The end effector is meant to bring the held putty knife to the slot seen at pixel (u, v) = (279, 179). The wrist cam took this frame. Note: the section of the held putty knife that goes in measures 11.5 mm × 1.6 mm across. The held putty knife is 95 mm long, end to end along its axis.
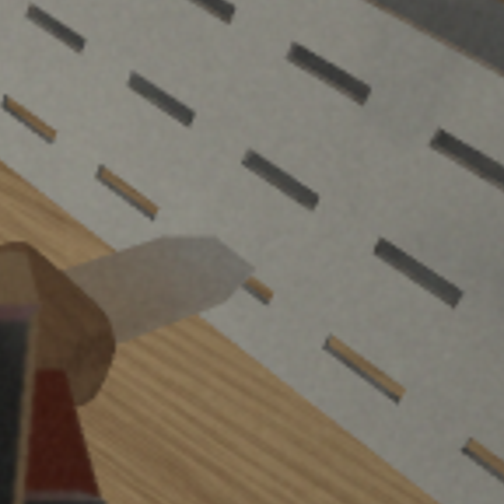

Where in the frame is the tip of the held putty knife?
(233, 254)
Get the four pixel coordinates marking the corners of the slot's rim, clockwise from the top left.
(247, 147), (320, 195), (312, 212), (240, 163)
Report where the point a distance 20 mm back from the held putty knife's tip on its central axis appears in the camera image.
(125, 293)
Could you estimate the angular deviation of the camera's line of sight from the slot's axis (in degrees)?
38 deg
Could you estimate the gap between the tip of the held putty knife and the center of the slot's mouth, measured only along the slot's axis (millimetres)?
22.8 mm
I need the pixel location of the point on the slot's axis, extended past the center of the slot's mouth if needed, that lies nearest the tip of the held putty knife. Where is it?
(172, 222)
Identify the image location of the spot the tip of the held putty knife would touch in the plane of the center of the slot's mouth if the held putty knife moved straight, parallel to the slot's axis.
(340, 208)
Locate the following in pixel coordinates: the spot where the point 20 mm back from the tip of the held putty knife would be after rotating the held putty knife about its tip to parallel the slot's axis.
(126, 300)
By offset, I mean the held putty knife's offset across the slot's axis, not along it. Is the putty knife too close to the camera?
Yes.
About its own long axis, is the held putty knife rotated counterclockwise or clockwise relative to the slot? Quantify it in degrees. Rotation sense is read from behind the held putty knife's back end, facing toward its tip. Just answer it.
Clockwise, 2 deg
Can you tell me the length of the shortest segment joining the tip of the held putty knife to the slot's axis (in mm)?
9.8 mm
